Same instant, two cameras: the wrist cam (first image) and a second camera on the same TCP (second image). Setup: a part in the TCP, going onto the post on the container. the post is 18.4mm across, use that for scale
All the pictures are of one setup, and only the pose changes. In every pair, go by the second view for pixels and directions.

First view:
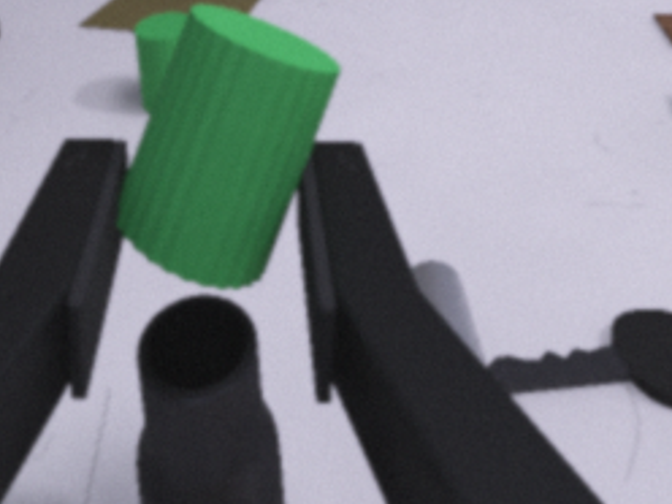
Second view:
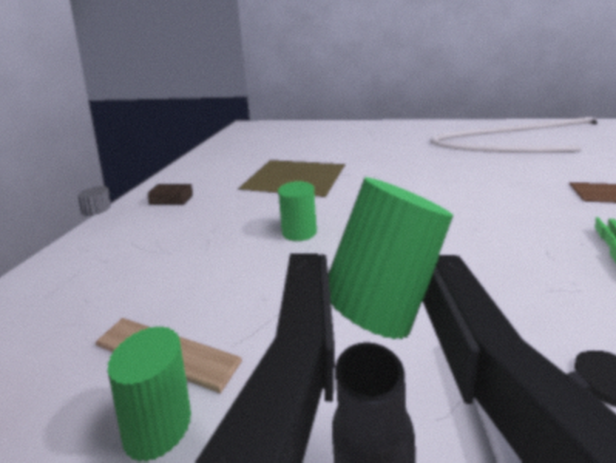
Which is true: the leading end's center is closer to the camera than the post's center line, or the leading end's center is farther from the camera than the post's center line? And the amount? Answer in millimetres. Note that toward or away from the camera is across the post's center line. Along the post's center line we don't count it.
Farther, 3 mm
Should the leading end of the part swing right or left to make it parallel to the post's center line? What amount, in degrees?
Right, 23.5°
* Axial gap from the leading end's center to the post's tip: 16 mm

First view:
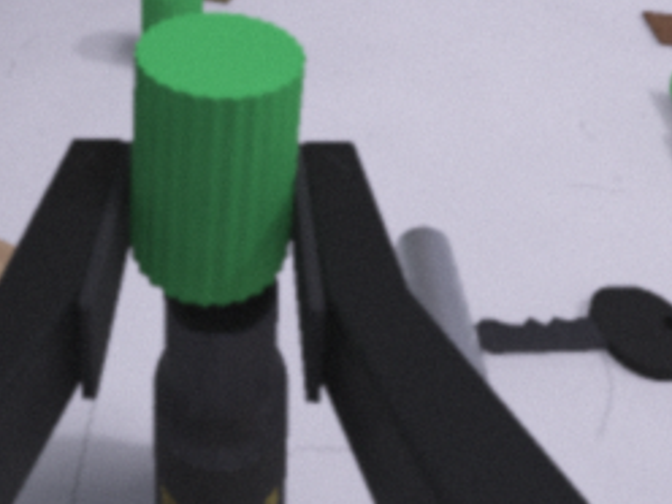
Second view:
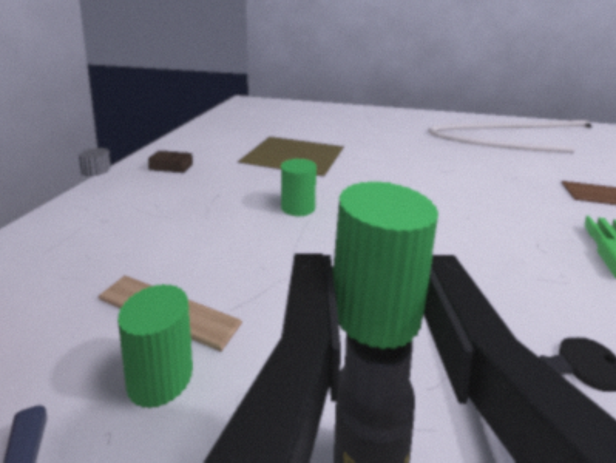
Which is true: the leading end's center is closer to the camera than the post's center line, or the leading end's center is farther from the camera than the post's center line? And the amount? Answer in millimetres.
Closer, 1 mm
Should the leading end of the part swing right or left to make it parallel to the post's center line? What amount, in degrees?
Right, 2.6°
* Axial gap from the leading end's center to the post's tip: 9 mm

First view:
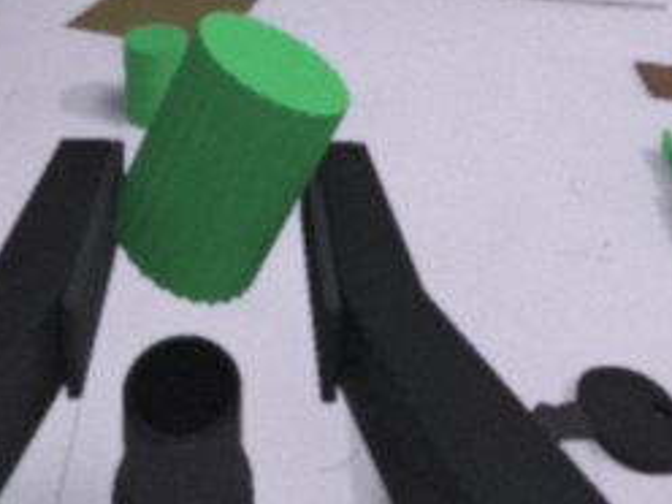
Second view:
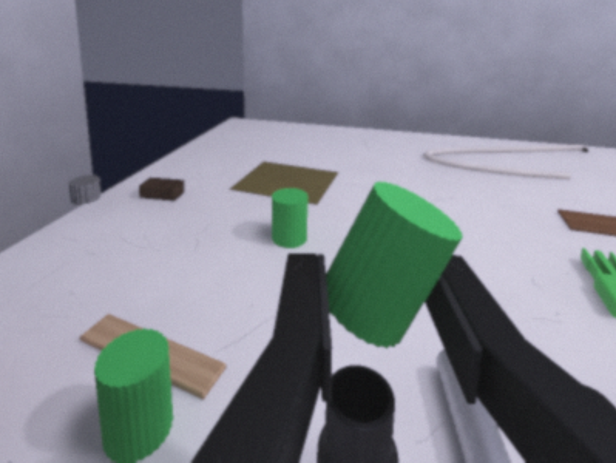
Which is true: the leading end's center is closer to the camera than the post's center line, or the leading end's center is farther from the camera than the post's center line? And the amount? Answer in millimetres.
Farther, 5 mm
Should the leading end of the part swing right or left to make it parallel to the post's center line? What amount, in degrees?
Right, 24.0°
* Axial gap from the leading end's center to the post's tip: 22 mm

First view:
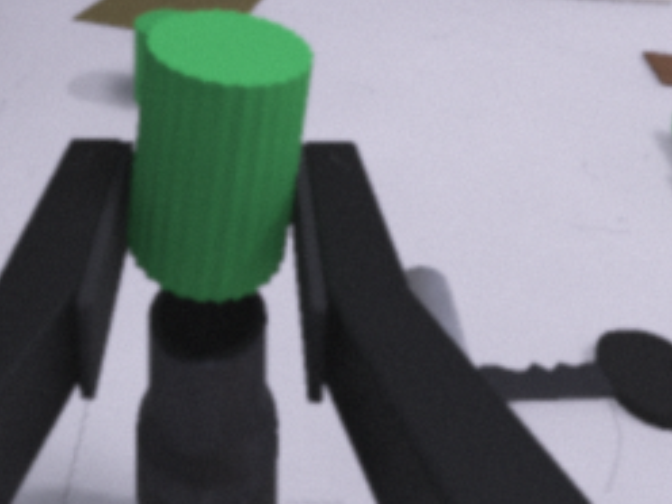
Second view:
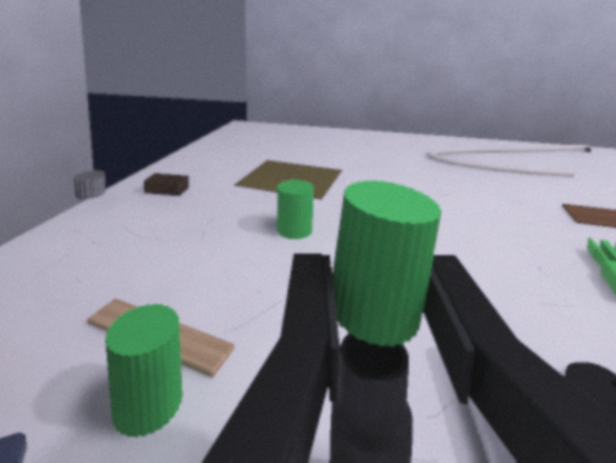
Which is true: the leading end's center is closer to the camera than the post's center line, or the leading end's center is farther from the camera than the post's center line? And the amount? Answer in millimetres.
Farther, 2 mm
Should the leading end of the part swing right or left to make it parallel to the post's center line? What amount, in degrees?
Right, 6.1°
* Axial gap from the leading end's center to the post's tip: 11 mm

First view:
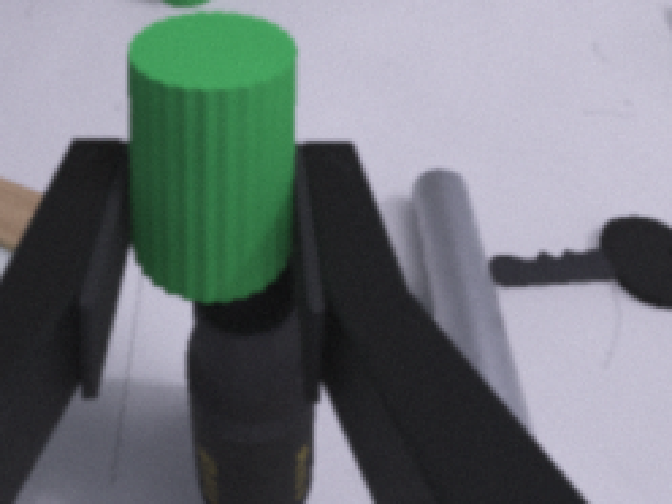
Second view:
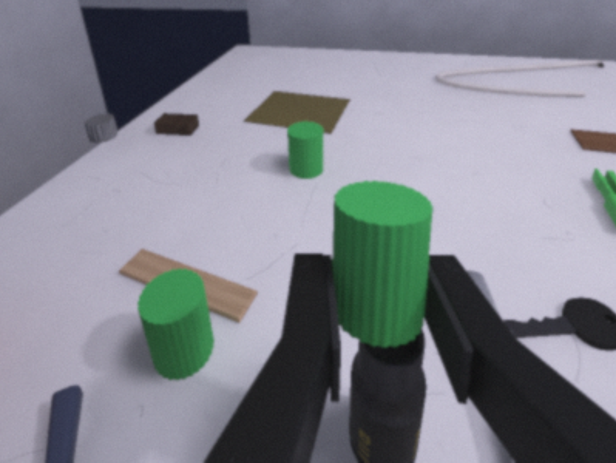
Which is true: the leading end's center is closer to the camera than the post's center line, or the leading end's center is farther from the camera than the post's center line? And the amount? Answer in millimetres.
Closer, 2 mm
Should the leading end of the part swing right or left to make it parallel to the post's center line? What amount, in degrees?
Left, 0.8°
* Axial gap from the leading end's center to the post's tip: 11 mm
